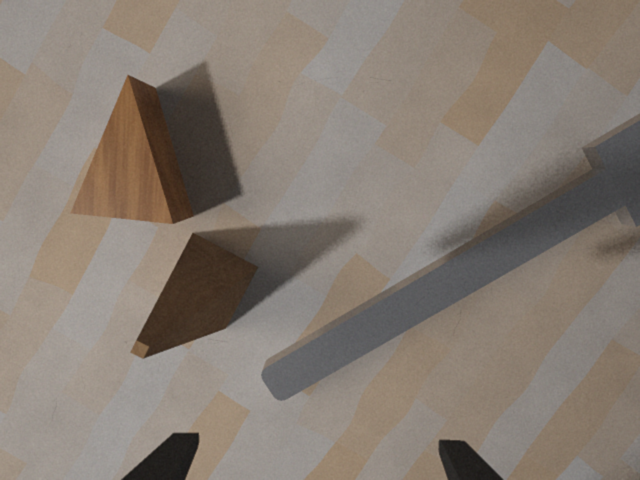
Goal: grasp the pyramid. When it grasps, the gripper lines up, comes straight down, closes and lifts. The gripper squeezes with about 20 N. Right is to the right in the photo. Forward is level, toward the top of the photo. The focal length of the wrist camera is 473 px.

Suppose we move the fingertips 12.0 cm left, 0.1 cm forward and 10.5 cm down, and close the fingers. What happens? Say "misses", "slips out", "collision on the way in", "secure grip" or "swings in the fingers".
misses

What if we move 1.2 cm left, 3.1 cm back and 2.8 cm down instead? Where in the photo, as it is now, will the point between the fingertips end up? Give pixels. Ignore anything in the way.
(290, 471)

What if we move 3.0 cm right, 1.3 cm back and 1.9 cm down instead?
(397, 444)
